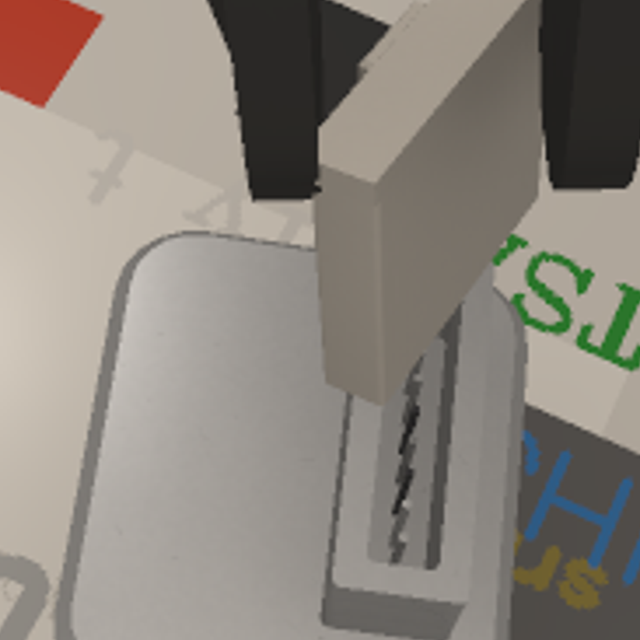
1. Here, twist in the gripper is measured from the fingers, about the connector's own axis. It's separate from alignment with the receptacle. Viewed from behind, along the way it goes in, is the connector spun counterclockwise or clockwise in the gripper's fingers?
clockwise
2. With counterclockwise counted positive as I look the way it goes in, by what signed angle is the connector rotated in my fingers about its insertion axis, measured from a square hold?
-31°
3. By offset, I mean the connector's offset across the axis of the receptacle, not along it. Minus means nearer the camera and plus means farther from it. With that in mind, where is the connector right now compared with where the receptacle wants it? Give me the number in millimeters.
+9 mm
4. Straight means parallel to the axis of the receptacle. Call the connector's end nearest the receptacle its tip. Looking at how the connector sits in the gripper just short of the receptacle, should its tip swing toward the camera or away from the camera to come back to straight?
Its tip should swing 9° away from the camera.
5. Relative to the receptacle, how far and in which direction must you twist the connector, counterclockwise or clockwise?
Twist it 25° counterclockwise.
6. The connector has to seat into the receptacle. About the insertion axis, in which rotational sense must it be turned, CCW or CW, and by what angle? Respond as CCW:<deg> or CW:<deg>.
CCW:25
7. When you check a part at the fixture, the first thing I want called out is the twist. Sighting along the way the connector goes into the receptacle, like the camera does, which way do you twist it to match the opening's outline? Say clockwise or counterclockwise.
counterclockwise
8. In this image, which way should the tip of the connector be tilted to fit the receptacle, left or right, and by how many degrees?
Left, 11 degrees
